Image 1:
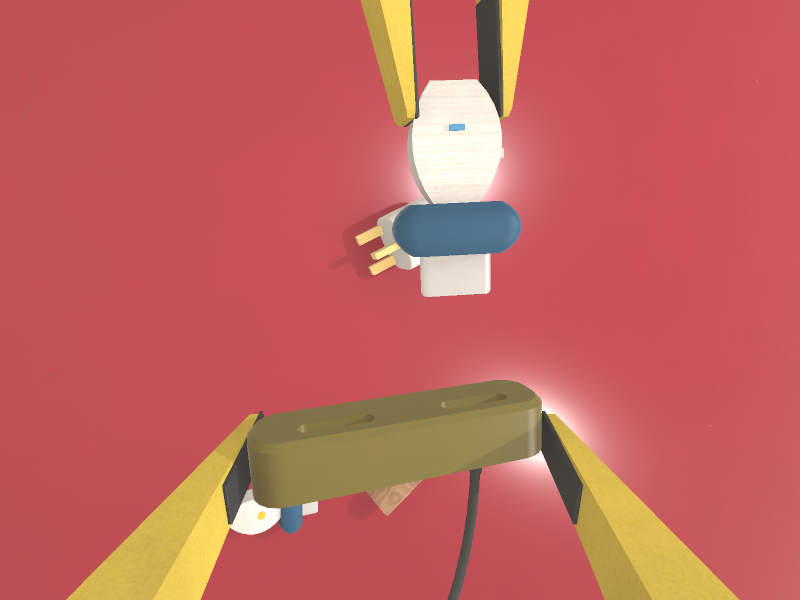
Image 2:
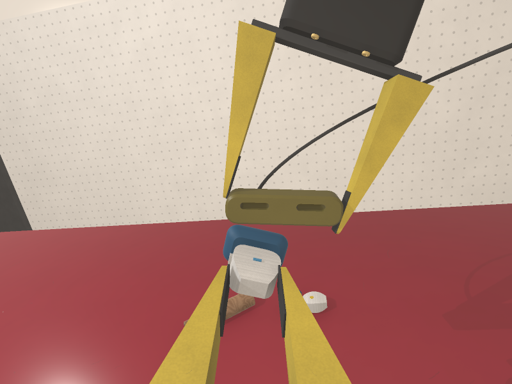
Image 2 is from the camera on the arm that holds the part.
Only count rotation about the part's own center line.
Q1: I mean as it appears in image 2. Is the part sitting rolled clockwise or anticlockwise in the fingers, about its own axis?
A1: clockwise
